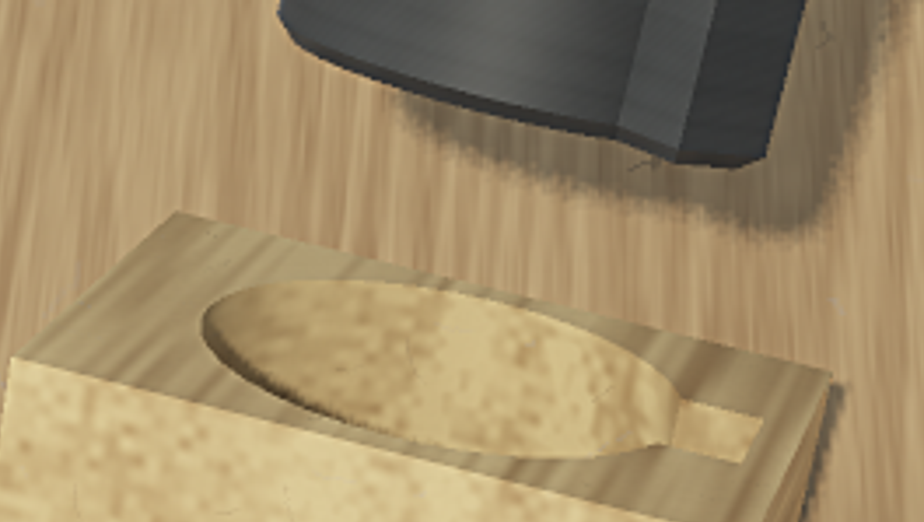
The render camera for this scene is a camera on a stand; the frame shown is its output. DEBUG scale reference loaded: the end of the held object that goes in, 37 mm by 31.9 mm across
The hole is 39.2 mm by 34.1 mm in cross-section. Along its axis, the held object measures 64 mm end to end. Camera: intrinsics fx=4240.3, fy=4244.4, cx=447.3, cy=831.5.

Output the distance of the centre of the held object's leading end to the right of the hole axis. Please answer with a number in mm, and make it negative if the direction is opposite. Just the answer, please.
0.4

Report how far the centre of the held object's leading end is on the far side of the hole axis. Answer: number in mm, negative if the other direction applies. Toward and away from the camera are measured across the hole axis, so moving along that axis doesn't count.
2.0

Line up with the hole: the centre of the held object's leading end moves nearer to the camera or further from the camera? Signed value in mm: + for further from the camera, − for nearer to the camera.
-2.0
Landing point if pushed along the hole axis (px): (450, 357)

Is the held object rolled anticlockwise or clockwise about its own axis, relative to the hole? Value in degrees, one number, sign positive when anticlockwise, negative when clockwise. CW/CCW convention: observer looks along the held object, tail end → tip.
-37

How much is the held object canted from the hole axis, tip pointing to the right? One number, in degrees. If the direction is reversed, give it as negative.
-3

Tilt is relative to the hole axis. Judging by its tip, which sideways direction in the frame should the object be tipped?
Right

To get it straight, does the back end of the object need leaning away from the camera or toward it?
Toward the camera
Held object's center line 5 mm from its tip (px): (519, 13)
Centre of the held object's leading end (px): (502, 86)
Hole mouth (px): (443, 364)
